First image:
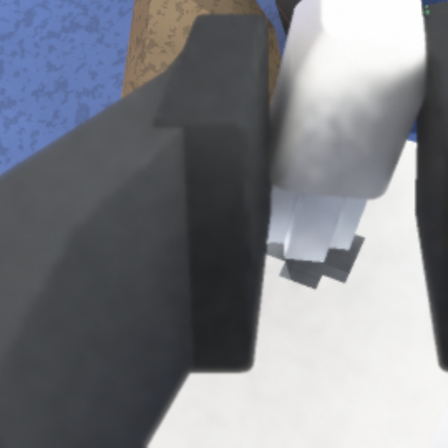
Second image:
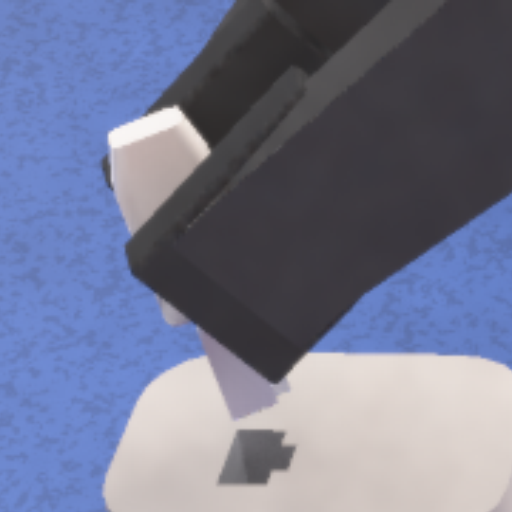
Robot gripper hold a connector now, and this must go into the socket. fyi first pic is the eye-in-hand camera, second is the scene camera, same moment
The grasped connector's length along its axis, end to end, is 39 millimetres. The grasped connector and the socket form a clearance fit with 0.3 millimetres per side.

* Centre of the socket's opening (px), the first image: [314, 245]
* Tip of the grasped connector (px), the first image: [303, 224]
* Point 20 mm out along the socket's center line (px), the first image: [296, 174]
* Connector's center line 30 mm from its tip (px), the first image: [353, 68]
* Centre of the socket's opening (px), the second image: [251, 457]
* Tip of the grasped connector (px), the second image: [251, 399]
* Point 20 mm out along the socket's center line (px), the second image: [227, 337]
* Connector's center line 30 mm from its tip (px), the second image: [170, 193]
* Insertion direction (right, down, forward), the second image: [0.12, 0.70, 0.71]
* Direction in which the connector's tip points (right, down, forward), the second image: [0.32, 0.82, 0.47]
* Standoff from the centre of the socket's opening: 9.5 mm
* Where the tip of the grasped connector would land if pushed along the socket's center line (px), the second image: [262, 456]
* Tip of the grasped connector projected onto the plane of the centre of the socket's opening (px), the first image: [312, 255]

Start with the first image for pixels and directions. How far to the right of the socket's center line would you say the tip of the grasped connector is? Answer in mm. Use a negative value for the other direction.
-0.7

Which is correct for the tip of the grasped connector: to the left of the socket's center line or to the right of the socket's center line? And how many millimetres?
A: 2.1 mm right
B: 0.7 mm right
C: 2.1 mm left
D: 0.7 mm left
D

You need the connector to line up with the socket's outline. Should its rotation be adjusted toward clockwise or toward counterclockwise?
It should be adjusted toward clockwise.

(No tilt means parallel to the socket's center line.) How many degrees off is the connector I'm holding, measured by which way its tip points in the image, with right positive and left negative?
-19°

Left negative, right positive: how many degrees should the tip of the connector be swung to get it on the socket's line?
19°

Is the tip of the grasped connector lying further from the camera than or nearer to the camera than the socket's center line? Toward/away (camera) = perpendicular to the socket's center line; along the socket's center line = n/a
Nearer

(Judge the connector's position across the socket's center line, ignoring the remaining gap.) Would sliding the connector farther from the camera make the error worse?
No

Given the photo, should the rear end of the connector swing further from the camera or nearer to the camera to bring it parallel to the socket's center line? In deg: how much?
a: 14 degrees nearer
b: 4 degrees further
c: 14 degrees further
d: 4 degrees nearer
d

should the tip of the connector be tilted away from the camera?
yes

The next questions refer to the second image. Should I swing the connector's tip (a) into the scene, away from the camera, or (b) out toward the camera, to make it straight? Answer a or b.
a

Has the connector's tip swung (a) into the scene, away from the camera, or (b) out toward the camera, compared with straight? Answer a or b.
b
